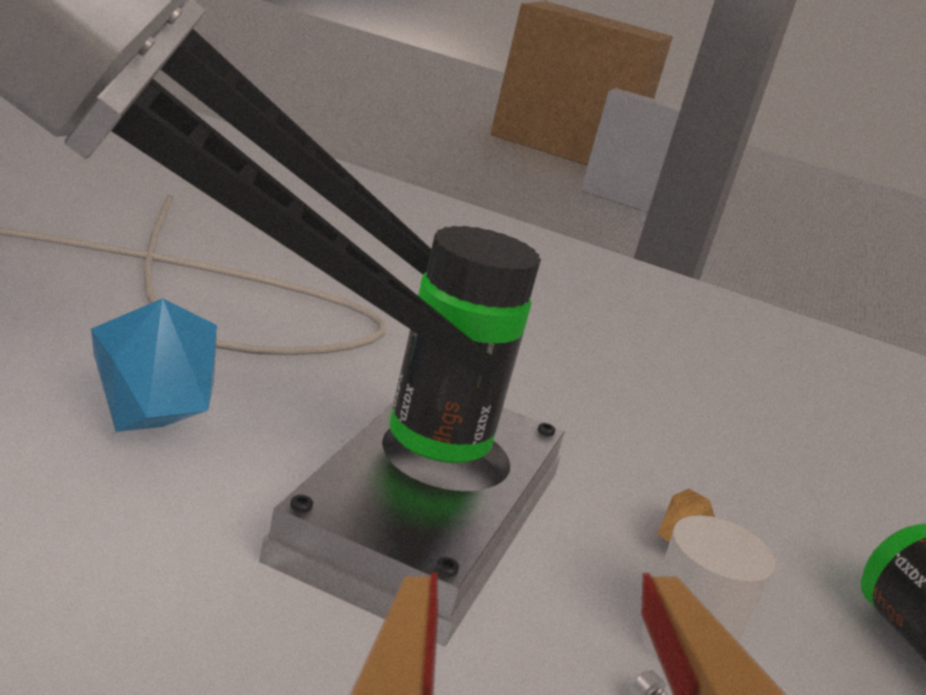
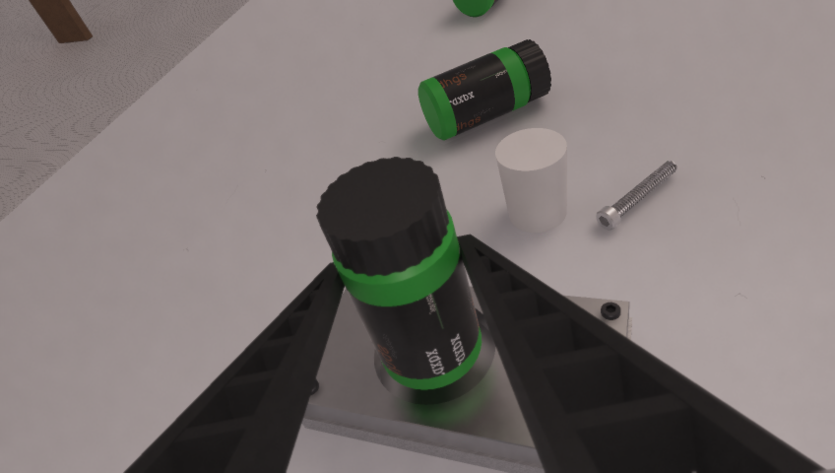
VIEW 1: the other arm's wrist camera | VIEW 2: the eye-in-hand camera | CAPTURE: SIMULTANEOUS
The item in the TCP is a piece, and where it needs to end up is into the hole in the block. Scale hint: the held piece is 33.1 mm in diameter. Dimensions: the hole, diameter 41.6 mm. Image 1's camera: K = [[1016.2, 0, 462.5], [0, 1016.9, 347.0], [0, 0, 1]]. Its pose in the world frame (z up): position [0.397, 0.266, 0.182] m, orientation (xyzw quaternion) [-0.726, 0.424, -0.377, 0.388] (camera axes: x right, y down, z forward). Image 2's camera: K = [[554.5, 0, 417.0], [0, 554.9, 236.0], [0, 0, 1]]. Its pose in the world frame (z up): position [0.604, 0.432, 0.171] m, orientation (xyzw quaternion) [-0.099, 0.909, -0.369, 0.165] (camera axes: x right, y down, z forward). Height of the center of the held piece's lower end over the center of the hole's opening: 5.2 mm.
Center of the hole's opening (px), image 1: [446, 452]
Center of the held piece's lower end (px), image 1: [439, 437]
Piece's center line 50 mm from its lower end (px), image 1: [476, 293]
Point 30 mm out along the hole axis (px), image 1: [467, 369]
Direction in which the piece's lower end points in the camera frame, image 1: [-0.22, 0.88, 0.42]
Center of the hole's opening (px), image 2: [433, 347]
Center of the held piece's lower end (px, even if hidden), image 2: [431, 347]
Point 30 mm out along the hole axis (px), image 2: [412, 290]
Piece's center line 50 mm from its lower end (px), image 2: [392, 238]
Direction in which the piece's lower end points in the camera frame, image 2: [0.23, 0.71, 0.67]
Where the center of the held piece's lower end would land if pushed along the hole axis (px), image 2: [435, 356]
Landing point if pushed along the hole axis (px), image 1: [436, 451]
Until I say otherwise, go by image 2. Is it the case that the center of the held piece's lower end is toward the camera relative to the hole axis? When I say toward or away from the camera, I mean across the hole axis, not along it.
Yes
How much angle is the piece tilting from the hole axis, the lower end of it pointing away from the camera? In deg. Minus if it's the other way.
0
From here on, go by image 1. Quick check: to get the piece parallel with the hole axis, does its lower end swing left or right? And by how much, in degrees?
0°
